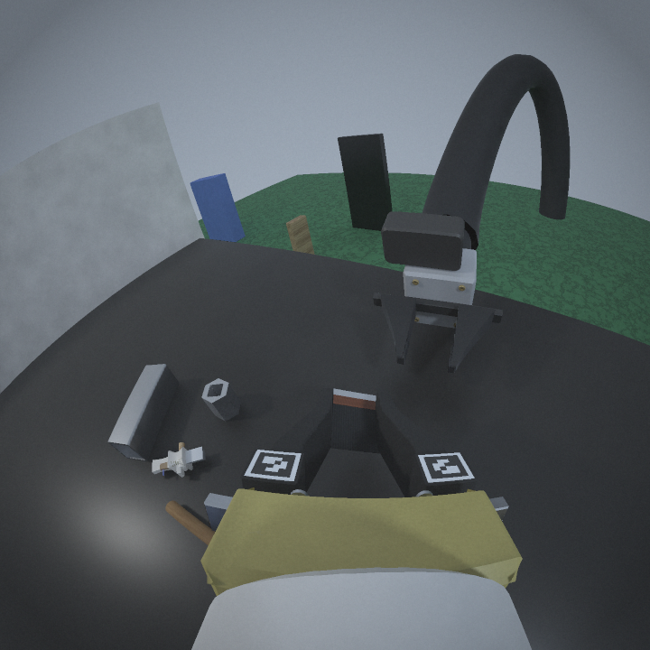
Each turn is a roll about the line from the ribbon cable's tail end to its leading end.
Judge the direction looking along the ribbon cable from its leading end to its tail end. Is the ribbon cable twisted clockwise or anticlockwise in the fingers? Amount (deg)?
15° anticlockwise
